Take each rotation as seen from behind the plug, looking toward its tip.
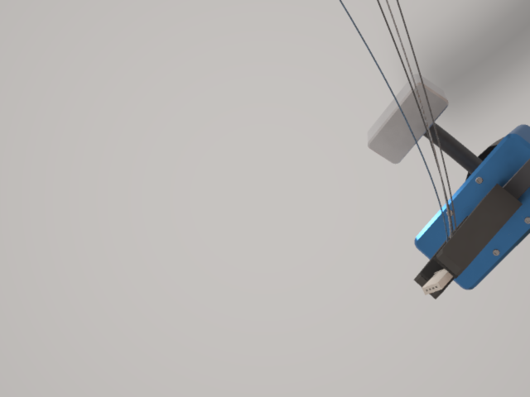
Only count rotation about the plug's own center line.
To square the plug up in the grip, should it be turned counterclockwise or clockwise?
Clockwise
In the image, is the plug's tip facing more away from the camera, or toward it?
Toward
